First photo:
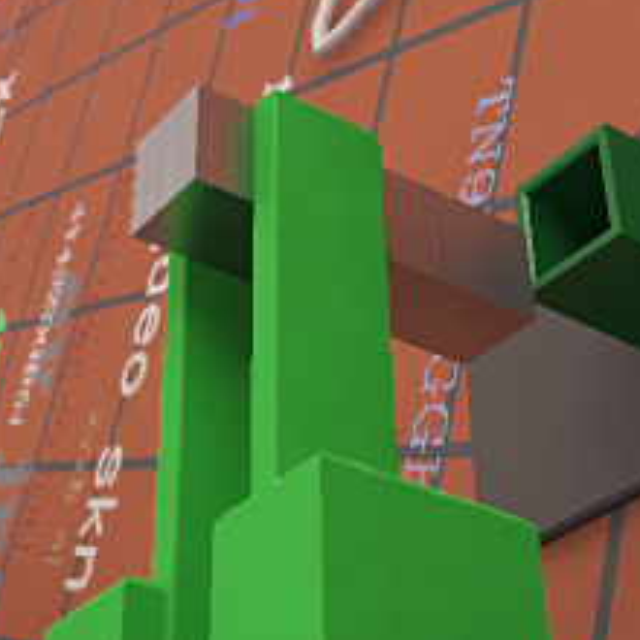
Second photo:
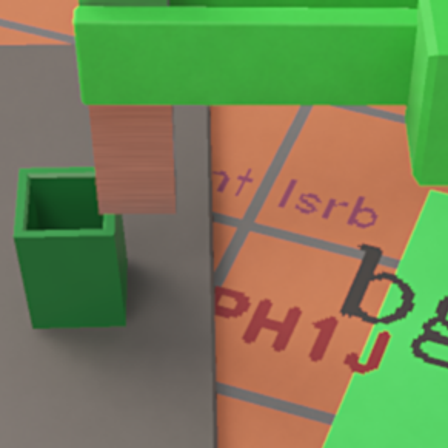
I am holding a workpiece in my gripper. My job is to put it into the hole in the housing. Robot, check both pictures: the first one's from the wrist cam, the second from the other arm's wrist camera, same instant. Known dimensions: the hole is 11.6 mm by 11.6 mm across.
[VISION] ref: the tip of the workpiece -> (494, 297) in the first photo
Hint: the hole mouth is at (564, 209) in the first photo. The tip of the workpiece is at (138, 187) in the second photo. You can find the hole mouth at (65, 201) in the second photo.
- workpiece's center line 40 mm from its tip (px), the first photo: (173, 163)
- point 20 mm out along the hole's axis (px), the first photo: (422, 141)
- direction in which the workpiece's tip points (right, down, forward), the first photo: [0.82, 0.36, 0.45]
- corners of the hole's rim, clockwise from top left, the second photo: (29, 175), (104, 174), (102, 227), (25, 228)
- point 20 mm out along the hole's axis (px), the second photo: (48, 94)
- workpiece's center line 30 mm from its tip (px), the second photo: (125, 11)
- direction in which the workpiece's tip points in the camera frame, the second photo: [-0.05, 0.56, 0.82]
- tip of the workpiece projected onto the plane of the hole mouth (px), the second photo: (141, 222)
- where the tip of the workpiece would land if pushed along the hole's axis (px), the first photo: (543, 319)
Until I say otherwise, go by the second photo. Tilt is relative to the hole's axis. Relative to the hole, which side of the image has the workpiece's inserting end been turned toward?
Left
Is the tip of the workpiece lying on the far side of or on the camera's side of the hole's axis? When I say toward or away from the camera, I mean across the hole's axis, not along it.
camera's side
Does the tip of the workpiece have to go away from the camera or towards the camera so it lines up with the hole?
away
